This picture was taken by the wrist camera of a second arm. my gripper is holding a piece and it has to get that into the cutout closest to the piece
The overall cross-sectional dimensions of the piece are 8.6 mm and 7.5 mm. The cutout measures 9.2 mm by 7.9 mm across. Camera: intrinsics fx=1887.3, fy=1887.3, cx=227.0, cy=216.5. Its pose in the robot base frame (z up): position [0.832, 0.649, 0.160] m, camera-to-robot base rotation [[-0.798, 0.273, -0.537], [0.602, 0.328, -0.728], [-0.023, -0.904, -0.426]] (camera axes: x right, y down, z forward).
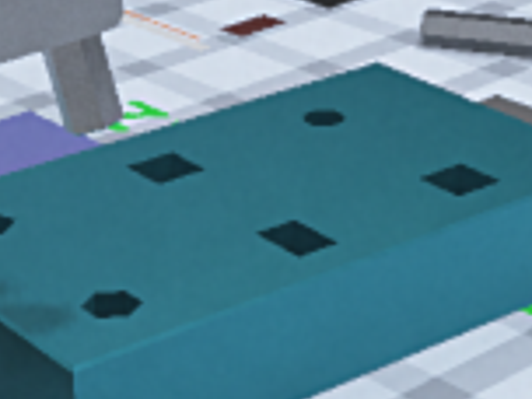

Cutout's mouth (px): [111, 304]
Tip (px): [95, 125]
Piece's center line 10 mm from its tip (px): [75, 57]
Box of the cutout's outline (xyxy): [81, 291, 141, 318]
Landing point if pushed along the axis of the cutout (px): [105, 306]
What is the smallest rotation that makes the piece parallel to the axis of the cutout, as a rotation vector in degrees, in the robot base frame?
[-14, -6, 0]
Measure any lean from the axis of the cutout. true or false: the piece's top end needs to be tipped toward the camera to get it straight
true
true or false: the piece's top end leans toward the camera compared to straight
false
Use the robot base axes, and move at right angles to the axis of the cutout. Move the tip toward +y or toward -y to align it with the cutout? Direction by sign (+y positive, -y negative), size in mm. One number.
0.0
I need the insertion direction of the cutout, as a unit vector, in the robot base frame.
[0.00, 0.00, -1.00]
